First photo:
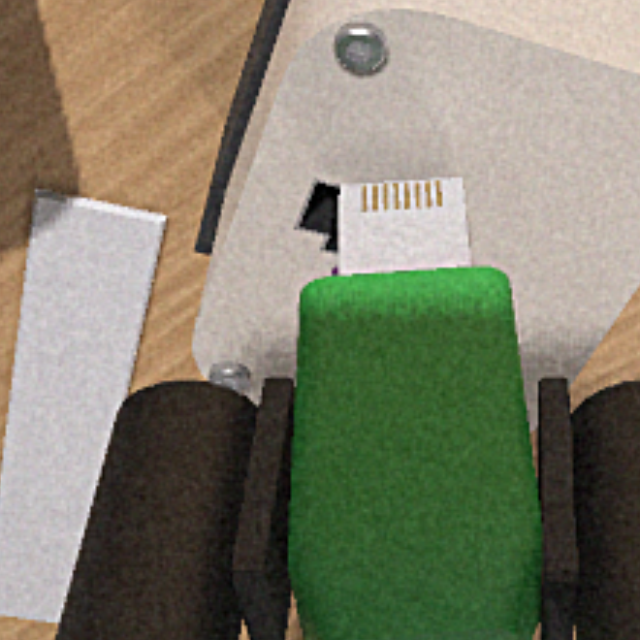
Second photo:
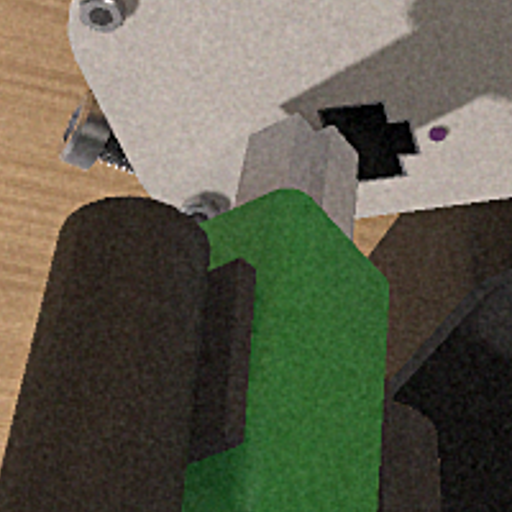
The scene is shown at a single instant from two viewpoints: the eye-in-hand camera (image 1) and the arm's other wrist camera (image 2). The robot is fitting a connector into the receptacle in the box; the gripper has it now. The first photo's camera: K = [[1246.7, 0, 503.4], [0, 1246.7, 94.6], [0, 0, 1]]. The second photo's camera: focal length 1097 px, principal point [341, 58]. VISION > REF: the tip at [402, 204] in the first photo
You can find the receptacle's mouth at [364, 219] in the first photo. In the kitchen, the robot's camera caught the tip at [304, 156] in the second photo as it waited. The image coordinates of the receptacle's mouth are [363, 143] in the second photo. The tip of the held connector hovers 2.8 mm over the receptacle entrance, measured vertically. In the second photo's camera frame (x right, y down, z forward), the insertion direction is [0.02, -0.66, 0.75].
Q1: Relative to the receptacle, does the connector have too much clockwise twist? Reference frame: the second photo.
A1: No.
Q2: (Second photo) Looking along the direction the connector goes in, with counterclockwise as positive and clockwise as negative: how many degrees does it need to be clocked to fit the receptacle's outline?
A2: -21.1°
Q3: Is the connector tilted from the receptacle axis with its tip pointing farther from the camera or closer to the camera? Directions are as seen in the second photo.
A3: farther
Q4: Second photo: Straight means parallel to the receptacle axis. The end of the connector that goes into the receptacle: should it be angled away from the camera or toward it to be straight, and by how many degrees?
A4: Toward the camera, 3.6°
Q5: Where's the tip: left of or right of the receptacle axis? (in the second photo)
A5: left
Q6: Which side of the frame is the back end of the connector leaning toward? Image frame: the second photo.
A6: Left
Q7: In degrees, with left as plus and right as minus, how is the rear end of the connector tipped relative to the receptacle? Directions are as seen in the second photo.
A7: +3.5°
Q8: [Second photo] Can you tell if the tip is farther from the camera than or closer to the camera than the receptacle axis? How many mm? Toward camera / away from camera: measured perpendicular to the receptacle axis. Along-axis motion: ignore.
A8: 1 mm closer
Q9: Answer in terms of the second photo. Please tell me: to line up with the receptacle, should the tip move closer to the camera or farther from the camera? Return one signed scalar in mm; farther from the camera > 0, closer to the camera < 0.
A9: 1
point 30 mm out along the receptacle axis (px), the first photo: [336, 480]
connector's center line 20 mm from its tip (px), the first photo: [410, 369]
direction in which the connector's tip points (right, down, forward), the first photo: [-0.09, -0.63, 0.77]
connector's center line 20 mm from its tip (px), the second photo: [282, 299]
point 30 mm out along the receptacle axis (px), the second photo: [361, 378]
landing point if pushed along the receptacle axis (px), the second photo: [305, 138]
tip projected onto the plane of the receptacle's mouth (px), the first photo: [404, 184]
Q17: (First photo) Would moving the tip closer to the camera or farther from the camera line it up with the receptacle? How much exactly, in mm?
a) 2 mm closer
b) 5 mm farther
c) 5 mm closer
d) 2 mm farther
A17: b
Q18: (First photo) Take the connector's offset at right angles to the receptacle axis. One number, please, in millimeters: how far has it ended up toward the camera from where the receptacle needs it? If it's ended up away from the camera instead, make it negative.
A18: +5 mm
